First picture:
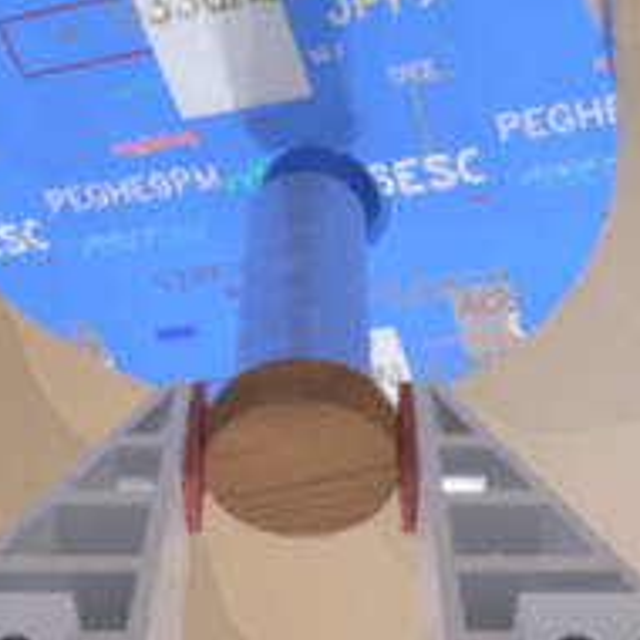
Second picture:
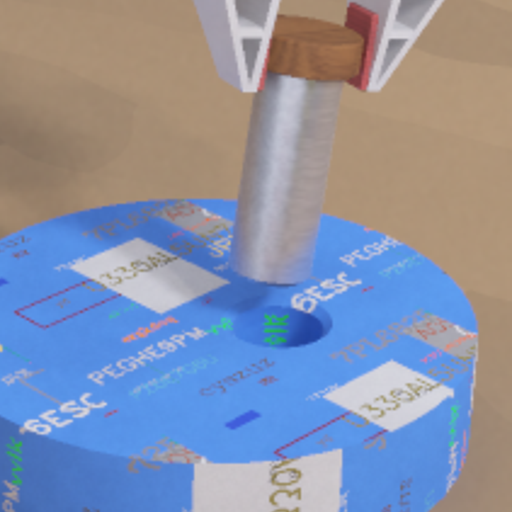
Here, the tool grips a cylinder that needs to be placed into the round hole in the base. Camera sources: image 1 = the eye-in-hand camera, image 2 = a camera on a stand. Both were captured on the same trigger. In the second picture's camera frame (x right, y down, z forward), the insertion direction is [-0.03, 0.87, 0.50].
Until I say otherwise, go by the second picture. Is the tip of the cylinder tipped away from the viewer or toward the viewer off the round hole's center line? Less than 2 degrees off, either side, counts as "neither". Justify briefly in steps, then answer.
If it were straight, the cylinder would be seen about 62° from end-on
It's seen about 70° from end-on
Its rear end leans 70 - 62 = 8° away from the viewer, so its tip points toward the viewer
Answer: toward
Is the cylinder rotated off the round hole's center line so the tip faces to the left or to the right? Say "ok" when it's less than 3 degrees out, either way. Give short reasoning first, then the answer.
Tip at (268, 273)
50 mm back along its center line: (300, 75)
If it were straight, that would be at (275, 82)
The difference has a component of 24.4 px to the right
At about 4.3 px/mm, that's 24.4 / 4.3 = 5.7 mm
Its rear end leans asin(5.7 / 50) = 7° that way, so its tip points to the left
Answer: left
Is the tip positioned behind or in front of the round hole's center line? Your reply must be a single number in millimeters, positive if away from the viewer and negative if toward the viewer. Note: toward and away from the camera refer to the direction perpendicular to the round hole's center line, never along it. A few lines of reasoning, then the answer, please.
The second picture: tip at (268, 273), round hole at (277, 321)
The first picture: tip at (305, 217), round hole at (318, 203)
Let g be the gap along the axis, d the offset away from the second picture's camera, and s the offset to the right in the second picture
s ≈ -2.7 mm
In the second picture it looks 11.3 mm out along the axis: 0.88 g + 0.48 d = 11.3
In the first picture it looks 3.0 mm out along the axis: 0.61 g - 0.76 d + 0.24 s = 3.0
Solving: g = 10.8 mm, d = 3.8 mm
Answer: 3.8
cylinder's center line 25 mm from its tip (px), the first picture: (304, 306)
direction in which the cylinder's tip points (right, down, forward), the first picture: [0.00, -0.60, 0.80]
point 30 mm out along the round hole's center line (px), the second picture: (282, 210)
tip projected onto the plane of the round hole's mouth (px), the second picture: (267, 312)
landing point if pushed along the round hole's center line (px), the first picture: (316, 182)
